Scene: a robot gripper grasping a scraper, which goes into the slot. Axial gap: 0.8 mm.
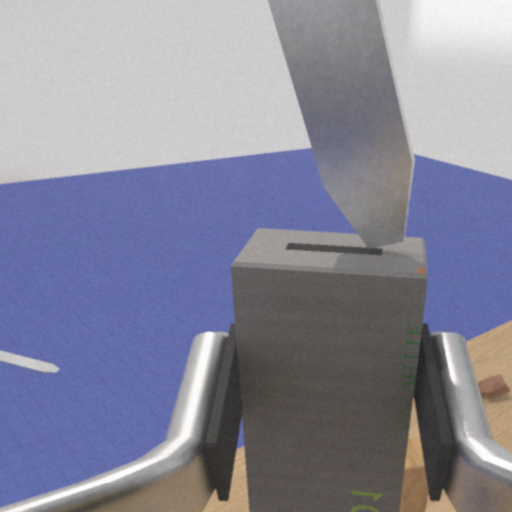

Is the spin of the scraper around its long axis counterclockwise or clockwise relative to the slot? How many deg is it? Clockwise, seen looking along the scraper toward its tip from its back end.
11° clockwise
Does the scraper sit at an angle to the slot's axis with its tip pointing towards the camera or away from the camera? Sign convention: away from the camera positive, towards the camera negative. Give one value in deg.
-4
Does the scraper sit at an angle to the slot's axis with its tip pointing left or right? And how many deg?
18° right
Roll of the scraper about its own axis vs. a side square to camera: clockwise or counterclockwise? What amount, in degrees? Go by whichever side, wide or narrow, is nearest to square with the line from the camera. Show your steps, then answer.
Across its tip, its midline runs from x=369, y=247 to x=403, y=240
Square to the camera, that would run from x=368, y=249 to x=404, y=239
So it's rolled about 17° clockwise
Answer: 17° clockwise
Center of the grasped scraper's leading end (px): x=386, y=244
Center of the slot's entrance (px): x=334, y=248
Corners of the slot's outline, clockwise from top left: x=288, y=242, x=382, y=248, x=381, y=255, x=284, y=249
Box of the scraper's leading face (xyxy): [368, 239, 404, 248]
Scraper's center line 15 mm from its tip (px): x=349, y=103
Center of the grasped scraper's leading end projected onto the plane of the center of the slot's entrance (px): x=385, y=251
